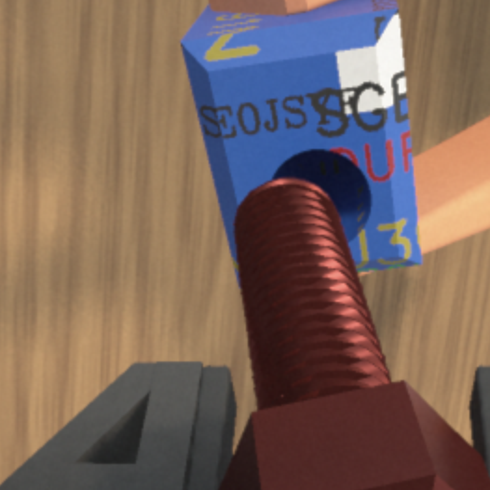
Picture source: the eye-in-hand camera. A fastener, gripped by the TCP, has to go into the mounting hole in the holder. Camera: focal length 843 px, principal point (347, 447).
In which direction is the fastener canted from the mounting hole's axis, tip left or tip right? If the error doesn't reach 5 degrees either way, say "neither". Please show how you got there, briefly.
Tip at (286, 225)
30 mm back along its center line: (337, 451)
If it were straight, that would be at (255, 409)
The difference has a component of 86.9 px right
At about 15.37 px/mm, that's 86.9 / 15.37 = 5.7 mm
Its rear end leans asin(5.7 / 30) = 11° that way, so its tip points left
Final answer: left
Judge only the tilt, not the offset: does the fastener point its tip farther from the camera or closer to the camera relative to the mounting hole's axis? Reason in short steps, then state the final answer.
Tip at (286, 225)
30 mm back along its center line: (337, 451)
If it were straight, that would be at (255, 409)
The difference has a component of 37.0 px farther from the camera
At about 12.44 px/mm, that's 37.0 / 12.44 = 3.0 mm
Its rear end leans asin(3.0 / 30) = 6° that way, so its tip points closer to the camera
Final answer: closer
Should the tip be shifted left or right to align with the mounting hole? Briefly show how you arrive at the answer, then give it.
Tip at (286, 225), mounting hole at (319, 201)
Gap along the axis ≈ 9.4 mm
Pushed straight in, it lands at (291, 189)
Its miss has a component of 28.9 px left
Scale that way ≈ 9.91 px/mm
Offset = 28.9 / 9.91 = 2.9 mm
Final answer: right
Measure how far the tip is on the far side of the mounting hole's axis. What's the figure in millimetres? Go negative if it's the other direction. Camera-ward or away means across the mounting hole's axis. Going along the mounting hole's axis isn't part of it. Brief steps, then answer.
Tip at (286, 225), mounting hole at (319, 201)
Gap along the axis ≈ 9.4 mm
Pushed straight in, it lands at (291, 189)
Its miss has a component of 8.1 px closer to the camera
Scale that way ≈ 9.63 px/mm
Offset = 8.1 / 9.63 = 0.8 mm
Final answer: -0.8
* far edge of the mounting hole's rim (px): (313, 250)
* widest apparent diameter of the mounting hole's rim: 105 px
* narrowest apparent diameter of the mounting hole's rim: 101 px
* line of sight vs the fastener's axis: 30 degrees
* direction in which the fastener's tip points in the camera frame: [-0.17, -0.69, 0.71]
